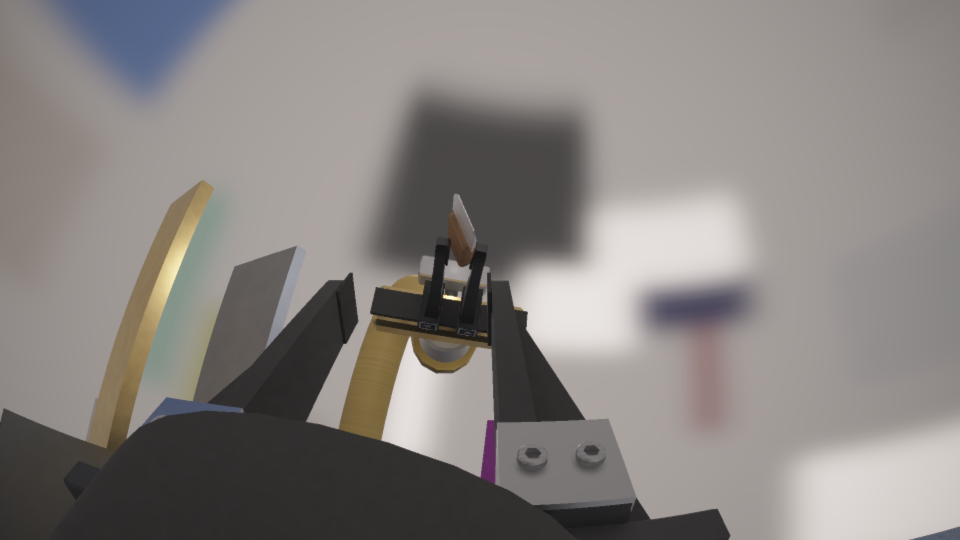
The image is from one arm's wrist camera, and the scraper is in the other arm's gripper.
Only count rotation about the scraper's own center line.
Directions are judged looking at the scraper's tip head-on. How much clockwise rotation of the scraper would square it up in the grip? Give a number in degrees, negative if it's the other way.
32
